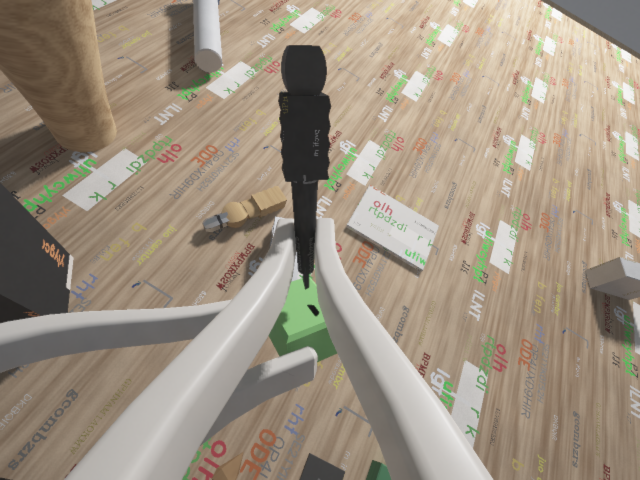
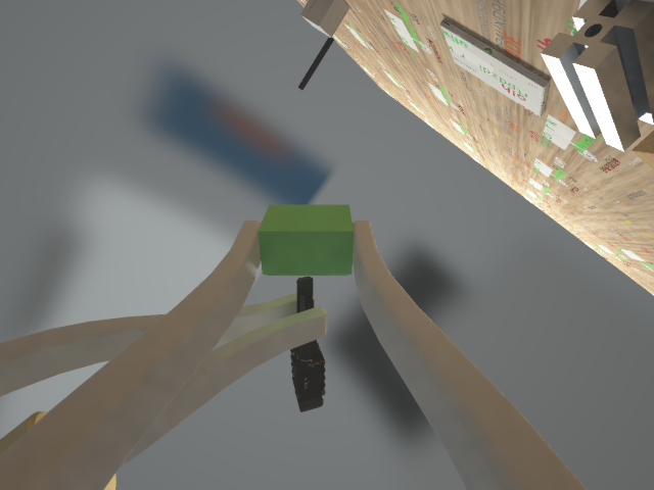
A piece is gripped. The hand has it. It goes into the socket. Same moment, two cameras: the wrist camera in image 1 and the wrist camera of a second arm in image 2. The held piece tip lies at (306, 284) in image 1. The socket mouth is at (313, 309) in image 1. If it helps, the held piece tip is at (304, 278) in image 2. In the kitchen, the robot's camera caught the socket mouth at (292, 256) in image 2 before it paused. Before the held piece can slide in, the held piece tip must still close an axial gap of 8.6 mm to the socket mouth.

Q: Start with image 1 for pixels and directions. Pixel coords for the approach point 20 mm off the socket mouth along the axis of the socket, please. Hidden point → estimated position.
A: (312, 260)
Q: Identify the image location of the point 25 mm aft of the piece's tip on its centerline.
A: (305, 216)
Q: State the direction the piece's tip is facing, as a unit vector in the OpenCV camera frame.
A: [-0.01, 0.87, 0.49]
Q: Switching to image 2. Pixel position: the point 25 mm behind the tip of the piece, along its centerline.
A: (306, 331)
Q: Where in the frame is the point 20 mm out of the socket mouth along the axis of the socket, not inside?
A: (295, 302)
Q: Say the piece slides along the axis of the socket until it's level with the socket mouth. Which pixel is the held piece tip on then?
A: (303, 257)
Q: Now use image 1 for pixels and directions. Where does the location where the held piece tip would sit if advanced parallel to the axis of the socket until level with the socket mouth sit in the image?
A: (306, 304)
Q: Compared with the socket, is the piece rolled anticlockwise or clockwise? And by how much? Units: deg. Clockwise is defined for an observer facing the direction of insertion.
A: 17.5° clockwise
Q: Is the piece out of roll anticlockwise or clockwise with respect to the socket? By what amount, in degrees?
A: 17.5° clockwise
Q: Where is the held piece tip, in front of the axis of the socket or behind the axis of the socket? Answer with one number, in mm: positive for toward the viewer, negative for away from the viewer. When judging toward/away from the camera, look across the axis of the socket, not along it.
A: -3.1
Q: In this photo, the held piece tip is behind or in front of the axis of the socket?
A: Behind
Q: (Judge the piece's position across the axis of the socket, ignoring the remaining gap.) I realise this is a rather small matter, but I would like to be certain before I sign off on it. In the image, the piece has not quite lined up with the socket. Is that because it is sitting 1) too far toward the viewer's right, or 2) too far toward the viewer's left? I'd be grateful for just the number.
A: 2
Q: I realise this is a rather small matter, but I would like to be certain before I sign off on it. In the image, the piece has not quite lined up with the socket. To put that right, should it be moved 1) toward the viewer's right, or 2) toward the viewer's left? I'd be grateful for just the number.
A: 1
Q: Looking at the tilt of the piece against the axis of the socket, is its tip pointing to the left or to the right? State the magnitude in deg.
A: 1.0° left
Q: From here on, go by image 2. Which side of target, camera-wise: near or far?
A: Near.
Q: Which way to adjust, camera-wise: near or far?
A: Far.
